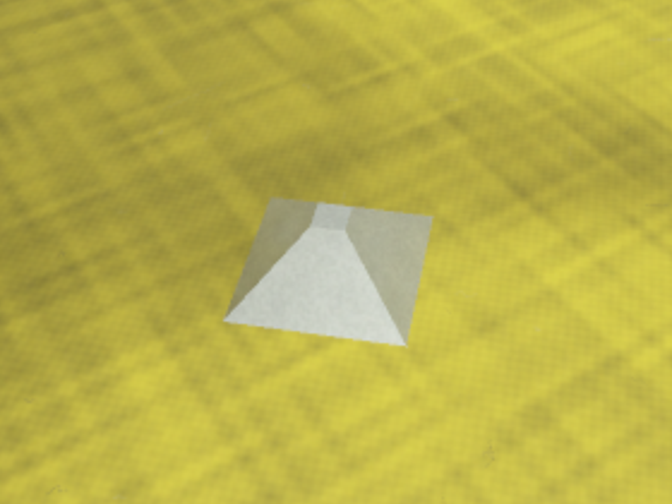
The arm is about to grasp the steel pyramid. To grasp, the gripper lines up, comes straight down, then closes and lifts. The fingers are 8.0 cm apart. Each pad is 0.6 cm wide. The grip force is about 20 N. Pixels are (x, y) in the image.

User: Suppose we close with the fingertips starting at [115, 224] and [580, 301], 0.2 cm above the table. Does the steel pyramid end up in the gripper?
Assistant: No.
